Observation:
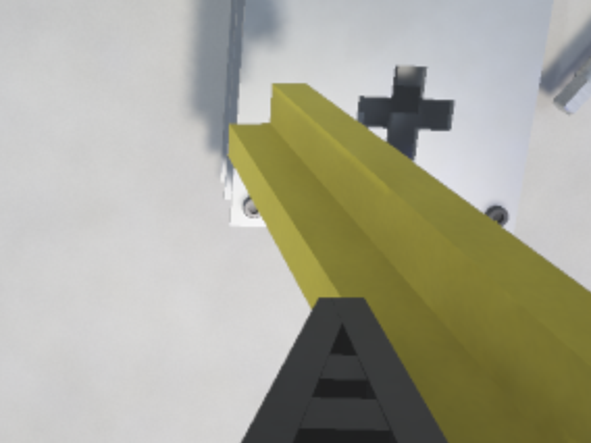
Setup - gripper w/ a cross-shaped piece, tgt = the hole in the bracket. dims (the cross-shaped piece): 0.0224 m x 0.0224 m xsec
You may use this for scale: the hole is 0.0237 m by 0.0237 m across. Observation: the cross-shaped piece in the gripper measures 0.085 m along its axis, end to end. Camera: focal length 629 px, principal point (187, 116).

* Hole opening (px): (405, 113)
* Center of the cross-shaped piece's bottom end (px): (285, 138)
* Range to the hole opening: 16.3 cm
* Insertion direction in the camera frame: [-0.02, -0.22, 0.98]
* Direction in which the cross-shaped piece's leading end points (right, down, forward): [-0.12, -0.27, 0.96]
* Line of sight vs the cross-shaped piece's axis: 23 degrees
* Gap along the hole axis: 30.8 mm
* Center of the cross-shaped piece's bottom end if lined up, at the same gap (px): (460, 146)
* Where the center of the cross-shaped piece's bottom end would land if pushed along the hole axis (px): (263, 107)
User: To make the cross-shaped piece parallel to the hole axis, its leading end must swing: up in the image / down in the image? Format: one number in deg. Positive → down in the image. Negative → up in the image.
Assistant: 3
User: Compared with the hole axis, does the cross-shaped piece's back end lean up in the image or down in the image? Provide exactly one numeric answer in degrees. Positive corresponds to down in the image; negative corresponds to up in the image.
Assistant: 3
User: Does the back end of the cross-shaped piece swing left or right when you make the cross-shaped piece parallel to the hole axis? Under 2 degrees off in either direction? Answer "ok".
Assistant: Left
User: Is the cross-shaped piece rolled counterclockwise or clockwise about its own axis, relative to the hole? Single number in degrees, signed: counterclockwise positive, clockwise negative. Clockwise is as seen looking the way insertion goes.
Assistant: 2
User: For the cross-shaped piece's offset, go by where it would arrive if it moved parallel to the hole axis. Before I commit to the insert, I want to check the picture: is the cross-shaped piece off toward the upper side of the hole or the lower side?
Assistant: It's off toward the upper side in the picture.
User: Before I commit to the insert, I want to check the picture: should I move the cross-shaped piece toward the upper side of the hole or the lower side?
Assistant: Move it toward the lower side in the picture.
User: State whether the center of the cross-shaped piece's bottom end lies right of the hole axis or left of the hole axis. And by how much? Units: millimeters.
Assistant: 34.8 mm left
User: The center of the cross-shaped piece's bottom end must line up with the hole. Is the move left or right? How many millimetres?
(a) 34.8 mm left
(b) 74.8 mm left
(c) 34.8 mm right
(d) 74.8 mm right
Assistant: c
